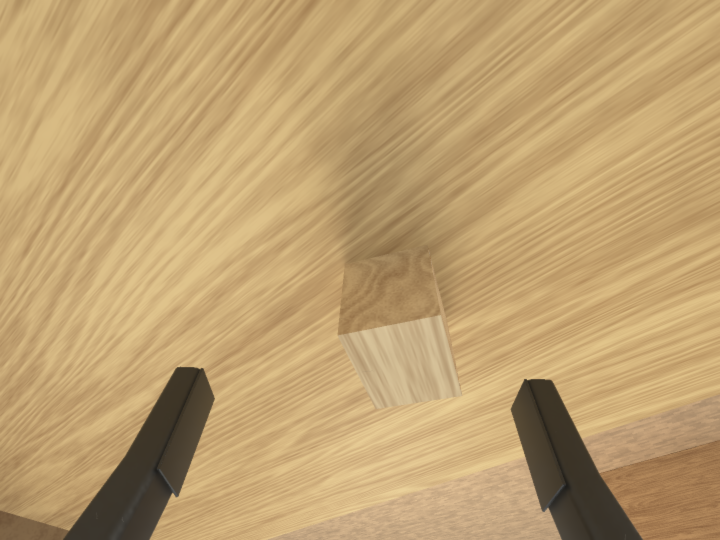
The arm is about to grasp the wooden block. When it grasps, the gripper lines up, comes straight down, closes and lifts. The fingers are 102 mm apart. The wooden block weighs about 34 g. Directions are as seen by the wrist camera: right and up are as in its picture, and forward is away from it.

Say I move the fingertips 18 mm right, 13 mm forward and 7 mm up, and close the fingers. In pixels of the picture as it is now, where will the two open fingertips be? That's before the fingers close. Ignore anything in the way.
(273, 352) and (551, 362)

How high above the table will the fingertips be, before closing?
31 mm

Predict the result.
It's held firmly, and lifts cleanly.
